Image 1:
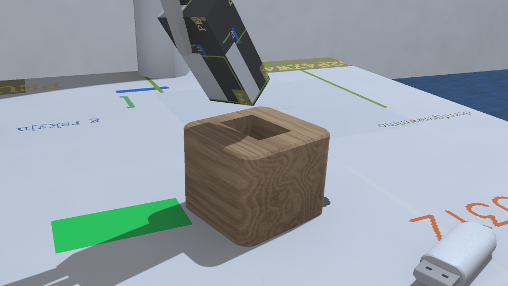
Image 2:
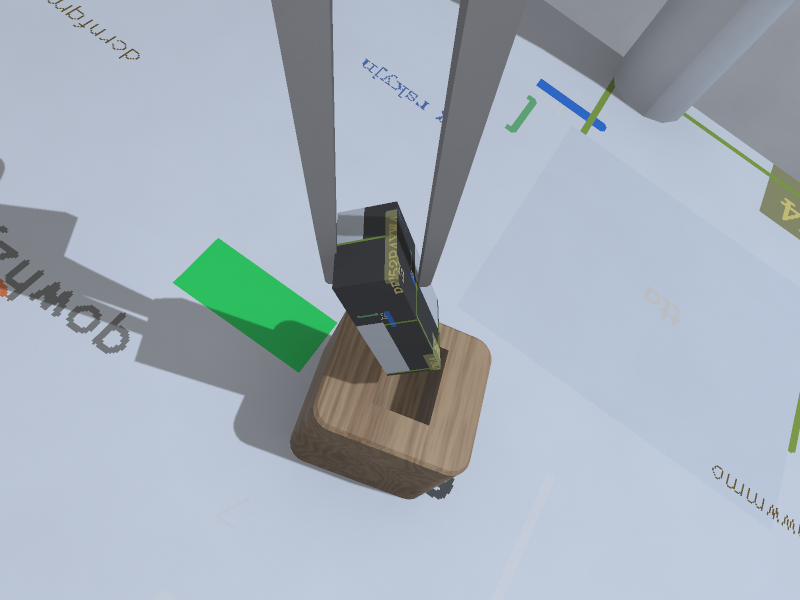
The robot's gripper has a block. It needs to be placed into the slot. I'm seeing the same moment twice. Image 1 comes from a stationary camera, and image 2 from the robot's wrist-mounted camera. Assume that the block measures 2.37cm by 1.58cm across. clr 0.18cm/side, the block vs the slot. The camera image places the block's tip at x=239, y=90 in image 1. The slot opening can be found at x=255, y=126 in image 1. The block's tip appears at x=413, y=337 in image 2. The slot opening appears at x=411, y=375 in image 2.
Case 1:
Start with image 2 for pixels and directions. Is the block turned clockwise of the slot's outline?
No.
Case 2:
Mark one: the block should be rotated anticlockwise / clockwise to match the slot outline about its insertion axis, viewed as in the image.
clockwise
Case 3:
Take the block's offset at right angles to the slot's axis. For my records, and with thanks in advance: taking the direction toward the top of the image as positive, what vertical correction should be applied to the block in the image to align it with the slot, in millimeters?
-5.3 mm
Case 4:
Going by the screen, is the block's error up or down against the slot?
The error is up on the screen.
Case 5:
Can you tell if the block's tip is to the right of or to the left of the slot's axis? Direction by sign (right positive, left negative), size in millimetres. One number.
-5.4
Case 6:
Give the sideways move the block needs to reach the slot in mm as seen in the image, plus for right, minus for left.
+5.4 mm
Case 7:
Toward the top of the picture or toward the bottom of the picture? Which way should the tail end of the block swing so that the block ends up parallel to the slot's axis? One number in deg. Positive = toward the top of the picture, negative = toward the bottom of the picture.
-6
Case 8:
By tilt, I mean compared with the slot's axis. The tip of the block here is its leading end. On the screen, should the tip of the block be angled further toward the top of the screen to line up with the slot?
Yes
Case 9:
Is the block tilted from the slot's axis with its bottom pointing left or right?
Right
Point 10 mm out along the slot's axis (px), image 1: x=256, y=105
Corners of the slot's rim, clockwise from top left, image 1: x=219, y=122, x=252, y=114, x=291, y=130, x=259, y=140
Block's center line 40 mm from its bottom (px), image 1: x=197, y=15
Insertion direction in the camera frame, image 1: [-0.03, 0.93, 0.38]
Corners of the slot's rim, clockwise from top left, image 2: x=395, y=328, x=448, y=350, x=429, y=425, x=371, y=403
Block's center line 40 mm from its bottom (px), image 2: x=372, y=257
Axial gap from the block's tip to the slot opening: 17.2 mm
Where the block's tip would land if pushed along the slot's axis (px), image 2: x=395, y=358
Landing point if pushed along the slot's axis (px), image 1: x=238, y=127
